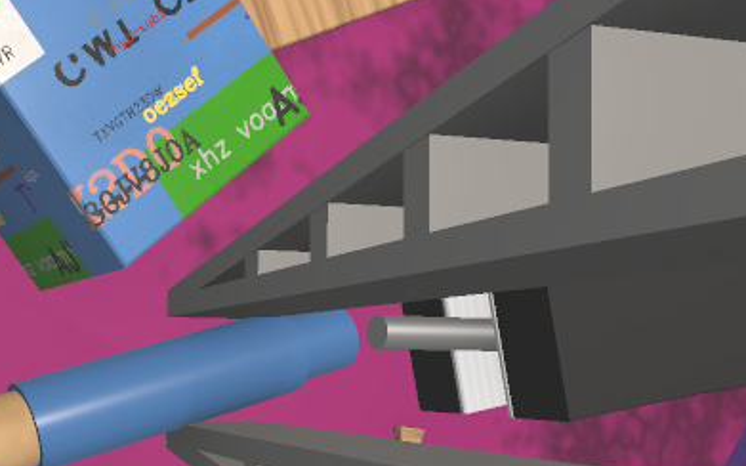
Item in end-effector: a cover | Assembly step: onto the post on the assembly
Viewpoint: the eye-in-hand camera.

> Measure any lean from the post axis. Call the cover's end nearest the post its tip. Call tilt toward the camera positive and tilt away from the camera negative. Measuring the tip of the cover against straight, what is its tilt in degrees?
-7.1°

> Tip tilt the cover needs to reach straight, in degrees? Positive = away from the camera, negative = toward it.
-7.1°

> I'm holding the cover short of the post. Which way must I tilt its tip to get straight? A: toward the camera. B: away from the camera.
A

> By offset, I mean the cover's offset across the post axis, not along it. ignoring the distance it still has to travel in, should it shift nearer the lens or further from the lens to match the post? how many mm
further from the lens, 1.3 mm

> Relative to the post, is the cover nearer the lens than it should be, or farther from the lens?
Nearer

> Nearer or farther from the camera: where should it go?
farther

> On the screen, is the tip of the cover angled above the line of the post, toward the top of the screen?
Yes

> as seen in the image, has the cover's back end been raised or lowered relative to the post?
it's been lowered.

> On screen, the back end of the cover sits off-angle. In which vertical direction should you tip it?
Up
